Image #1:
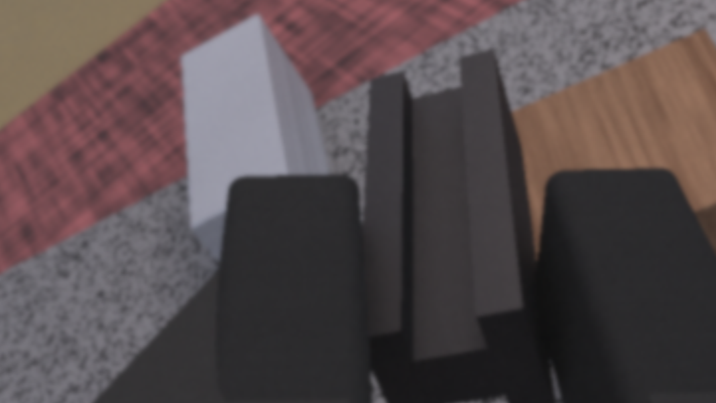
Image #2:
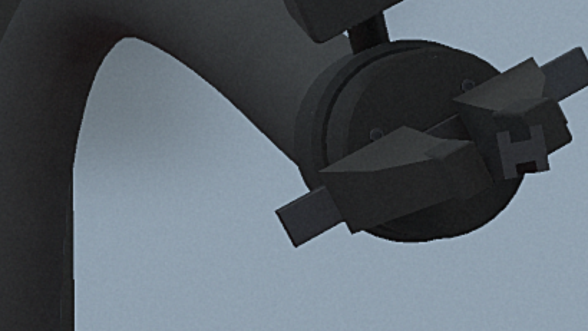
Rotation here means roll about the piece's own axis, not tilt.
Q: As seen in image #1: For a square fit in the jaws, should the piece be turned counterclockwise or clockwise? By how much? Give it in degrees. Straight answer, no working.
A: 17.9° clockwise
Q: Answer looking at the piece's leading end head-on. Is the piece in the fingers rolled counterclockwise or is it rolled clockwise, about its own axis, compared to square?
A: Clockwise
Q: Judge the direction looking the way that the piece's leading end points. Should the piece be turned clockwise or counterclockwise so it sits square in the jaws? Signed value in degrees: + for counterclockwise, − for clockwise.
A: -17.9
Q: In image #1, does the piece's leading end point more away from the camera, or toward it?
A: Away
